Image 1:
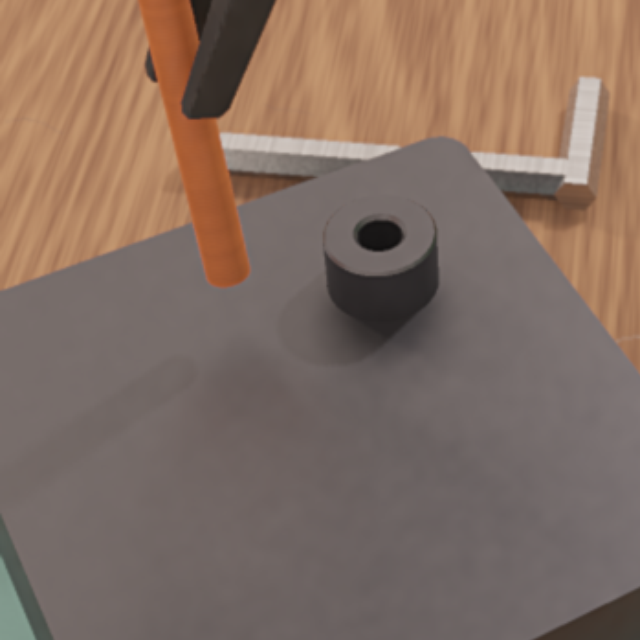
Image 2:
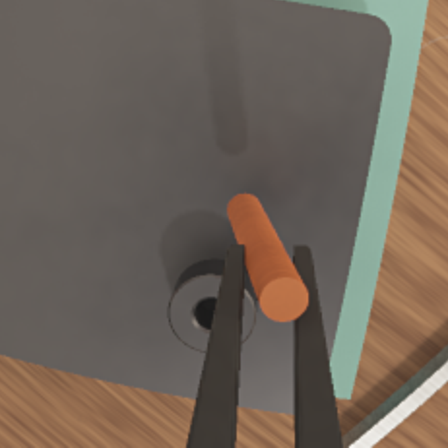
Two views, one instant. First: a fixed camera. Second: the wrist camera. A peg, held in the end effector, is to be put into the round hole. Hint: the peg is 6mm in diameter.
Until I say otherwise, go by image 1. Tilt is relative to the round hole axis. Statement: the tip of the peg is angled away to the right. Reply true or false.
true
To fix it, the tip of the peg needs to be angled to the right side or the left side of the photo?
It needs to be angled to the left side.
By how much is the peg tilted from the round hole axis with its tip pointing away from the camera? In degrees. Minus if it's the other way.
-7
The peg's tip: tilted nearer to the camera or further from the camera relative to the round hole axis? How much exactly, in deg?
7 degrees nearer
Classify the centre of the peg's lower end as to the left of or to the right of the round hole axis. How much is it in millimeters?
21 mm left
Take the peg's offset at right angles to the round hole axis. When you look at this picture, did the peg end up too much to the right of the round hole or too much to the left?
left
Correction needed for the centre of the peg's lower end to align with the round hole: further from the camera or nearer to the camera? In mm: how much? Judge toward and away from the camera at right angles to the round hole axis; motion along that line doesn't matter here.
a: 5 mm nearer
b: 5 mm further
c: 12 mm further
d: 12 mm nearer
b
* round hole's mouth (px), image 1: [379, 232]
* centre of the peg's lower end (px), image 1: [228, 273]
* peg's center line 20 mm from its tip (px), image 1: [200, 156]
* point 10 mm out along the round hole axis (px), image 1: [376, 181]
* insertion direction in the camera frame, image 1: [-0.05, 0.75, 0.66]
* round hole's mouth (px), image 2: [211, 315]
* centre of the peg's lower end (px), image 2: [244, 209]
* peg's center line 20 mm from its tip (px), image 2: [257, 240]
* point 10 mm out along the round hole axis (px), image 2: [207, 336]
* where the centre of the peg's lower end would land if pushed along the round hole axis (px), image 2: [244, 208]
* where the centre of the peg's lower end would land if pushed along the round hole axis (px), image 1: [228, 276]
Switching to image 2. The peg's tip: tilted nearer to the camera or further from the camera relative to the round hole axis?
further
